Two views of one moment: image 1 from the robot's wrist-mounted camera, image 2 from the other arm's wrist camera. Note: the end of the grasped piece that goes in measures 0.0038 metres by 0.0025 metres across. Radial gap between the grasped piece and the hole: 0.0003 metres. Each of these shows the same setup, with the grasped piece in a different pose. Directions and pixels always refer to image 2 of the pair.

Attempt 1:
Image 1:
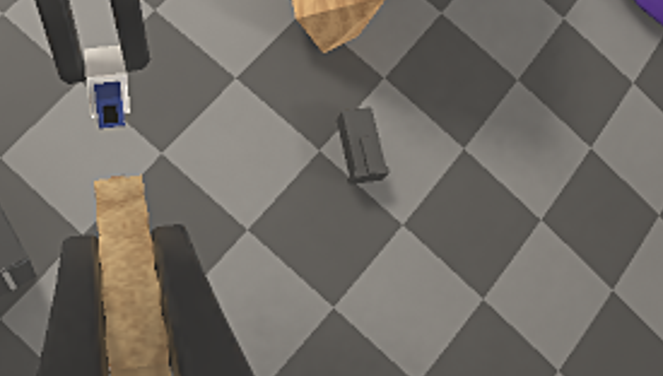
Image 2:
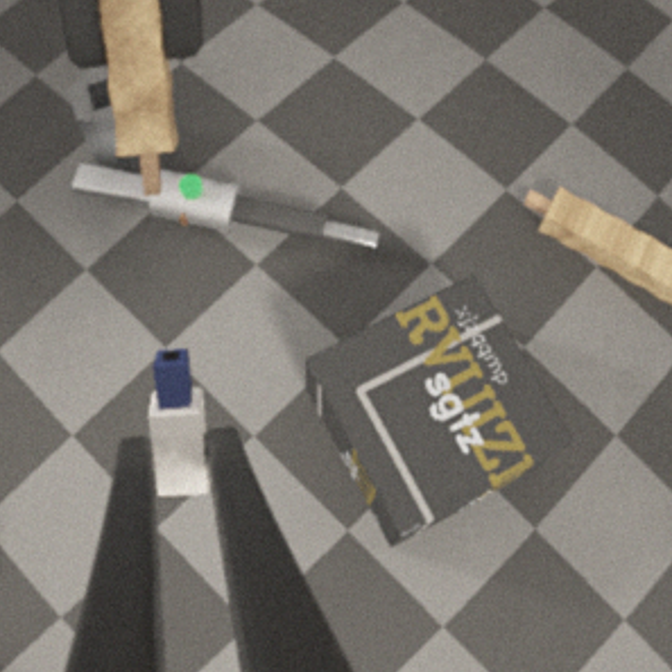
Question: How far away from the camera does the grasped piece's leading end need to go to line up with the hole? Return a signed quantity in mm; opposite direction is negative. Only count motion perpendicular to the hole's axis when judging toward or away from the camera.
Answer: 0
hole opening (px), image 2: (170, 355)
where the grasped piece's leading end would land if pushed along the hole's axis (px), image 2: (170, 355)

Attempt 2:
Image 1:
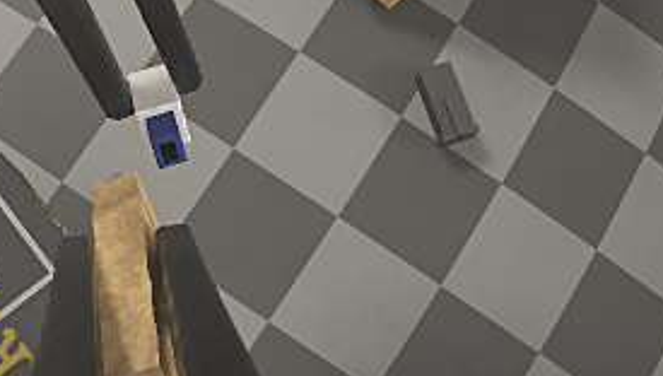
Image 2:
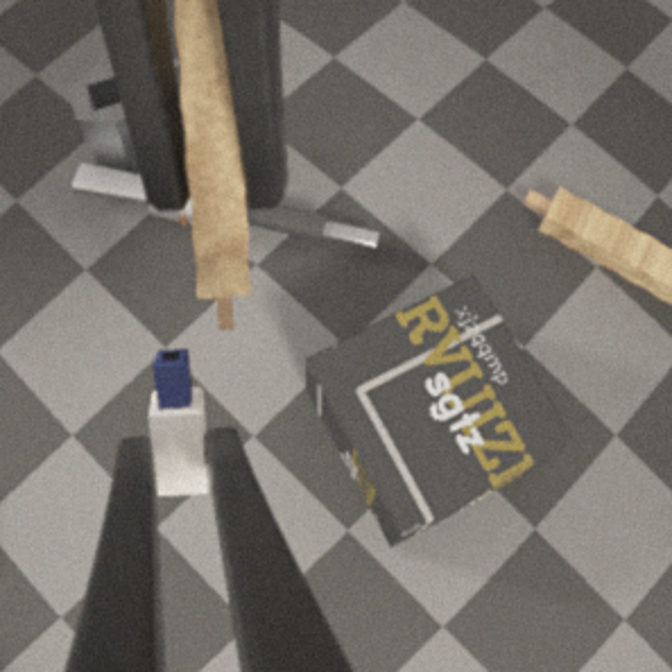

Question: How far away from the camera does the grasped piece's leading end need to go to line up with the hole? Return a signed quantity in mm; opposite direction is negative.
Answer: 0
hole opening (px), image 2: (170, 355)
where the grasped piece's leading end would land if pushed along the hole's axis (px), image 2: (227, 351)

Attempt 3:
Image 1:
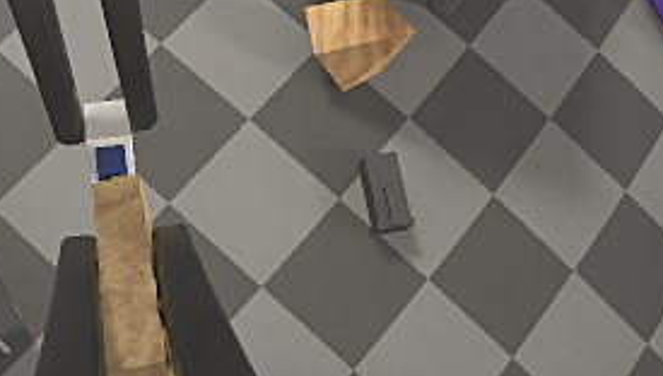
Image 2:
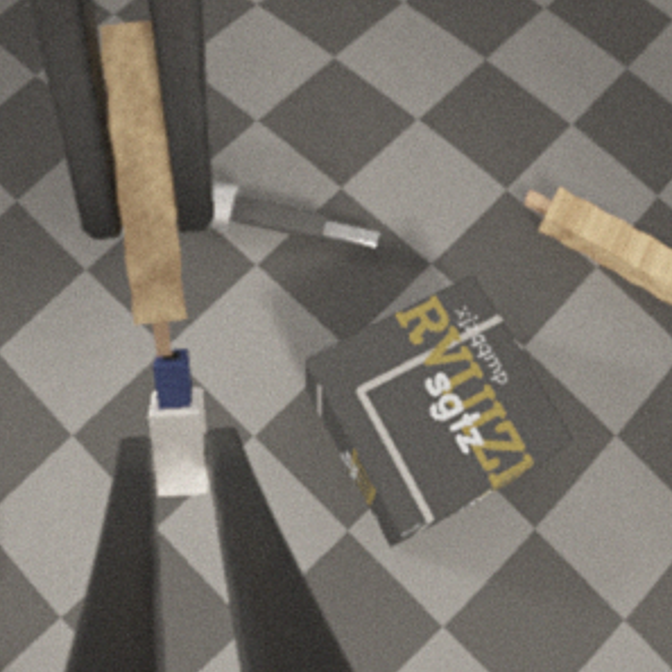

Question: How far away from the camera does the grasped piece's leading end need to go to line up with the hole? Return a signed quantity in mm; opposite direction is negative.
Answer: 0
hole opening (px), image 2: (170, 355)
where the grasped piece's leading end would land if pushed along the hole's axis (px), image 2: (164, 357)

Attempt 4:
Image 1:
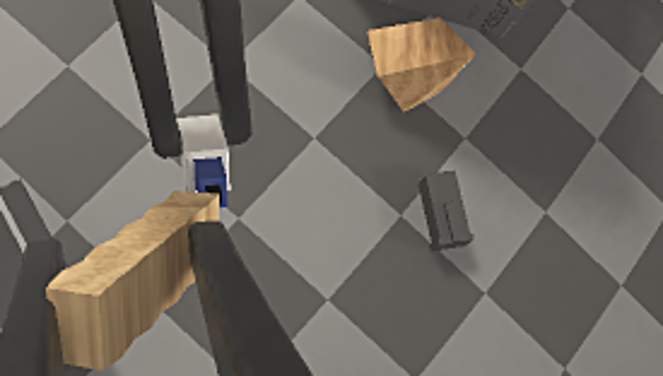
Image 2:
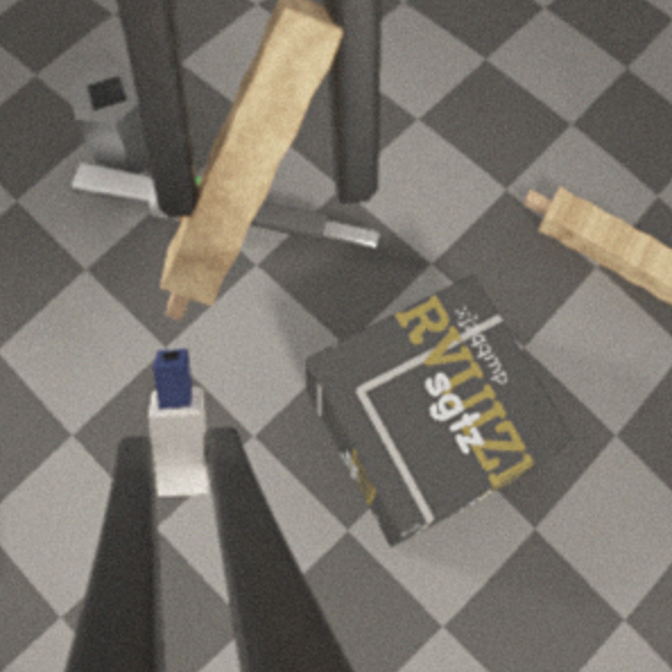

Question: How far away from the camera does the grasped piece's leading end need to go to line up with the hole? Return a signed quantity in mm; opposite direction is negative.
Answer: 1
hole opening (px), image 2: (170, 355)
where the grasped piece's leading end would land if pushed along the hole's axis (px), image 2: (179, 358)
